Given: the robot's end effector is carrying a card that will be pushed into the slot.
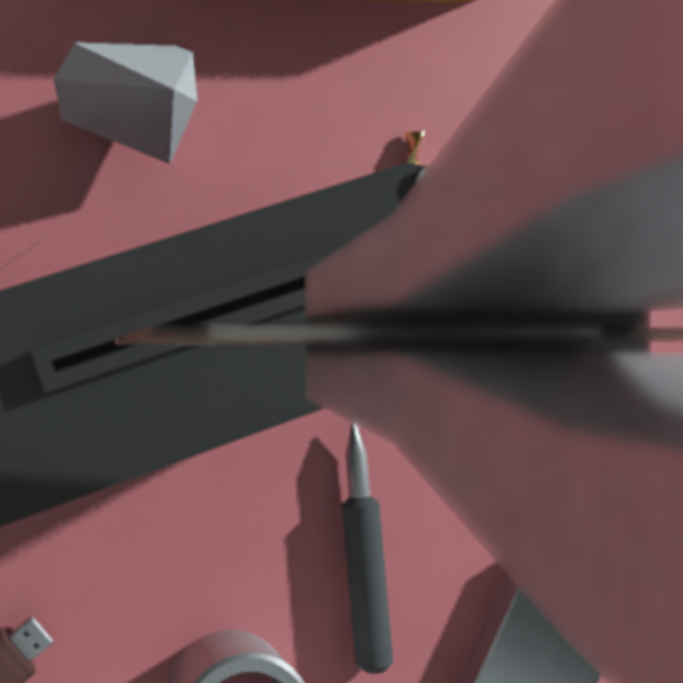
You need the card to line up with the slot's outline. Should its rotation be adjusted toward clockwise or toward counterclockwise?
It should be adjusted toward counterclockwise.
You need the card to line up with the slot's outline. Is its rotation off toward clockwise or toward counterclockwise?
It's off toward clockwise.
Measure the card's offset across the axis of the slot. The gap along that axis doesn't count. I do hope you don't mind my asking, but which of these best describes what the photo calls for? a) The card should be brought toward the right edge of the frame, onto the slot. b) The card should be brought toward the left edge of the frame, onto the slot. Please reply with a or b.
b
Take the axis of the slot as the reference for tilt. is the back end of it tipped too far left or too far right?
left
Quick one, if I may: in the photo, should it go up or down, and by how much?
Up, 5 mm
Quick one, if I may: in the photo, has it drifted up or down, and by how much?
Down, 5 mm
